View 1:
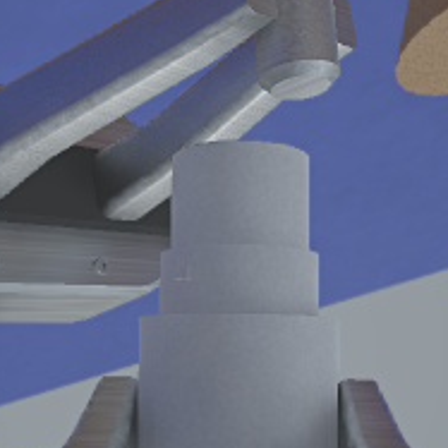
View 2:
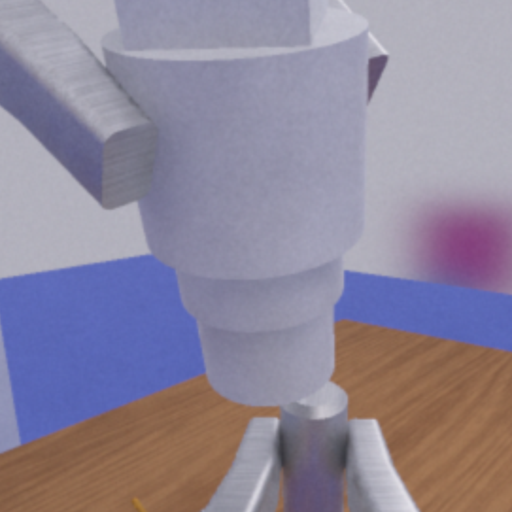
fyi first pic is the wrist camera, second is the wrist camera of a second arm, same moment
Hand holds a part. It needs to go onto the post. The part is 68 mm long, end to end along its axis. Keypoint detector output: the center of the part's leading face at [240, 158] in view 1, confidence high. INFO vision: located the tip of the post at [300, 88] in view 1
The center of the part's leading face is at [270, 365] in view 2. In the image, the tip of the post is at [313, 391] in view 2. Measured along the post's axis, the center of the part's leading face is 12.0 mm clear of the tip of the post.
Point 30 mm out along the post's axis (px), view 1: [316, 247]
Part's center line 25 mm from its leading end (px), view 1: [239, 293]
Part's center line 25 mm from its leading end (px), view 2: [258, 250]
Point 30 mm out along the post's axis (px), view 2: [314, 262]
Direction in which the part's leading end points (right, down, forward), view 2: [0.04, 0.76, 0.64]
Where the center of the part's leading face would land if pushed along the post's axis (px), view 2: [272, 414]
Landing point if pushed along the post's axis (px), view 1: [234, 95]
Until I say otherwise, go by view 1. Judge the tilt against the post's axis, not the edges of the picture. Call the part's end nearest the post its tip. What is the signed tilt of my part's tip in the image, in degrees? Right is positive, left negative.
6.4°
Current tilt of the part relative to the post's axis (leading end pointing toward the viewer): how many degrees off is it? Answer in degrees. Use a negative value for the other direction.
2.5
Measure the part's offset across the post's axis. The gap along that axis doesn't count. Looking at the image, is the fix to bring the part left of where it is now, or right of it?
The fix is to bring it right.
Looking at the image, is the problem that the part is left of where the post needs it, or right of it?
It's left of it.
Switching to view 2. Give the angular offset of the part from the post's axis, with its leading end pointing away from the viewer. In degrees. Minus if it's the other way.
6.3
